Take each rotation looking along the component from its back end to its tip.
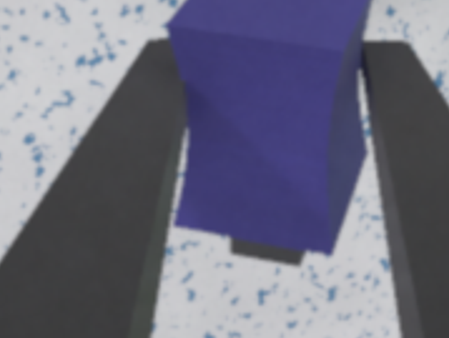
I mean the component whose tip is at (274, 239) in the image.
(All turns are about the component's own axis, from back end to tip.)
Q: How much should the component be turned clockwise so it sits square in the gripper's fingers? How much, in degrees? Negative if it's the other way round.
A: -15

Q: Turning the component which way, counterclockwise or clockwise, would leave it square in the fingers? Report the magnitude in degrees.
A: 15° counterclockwise
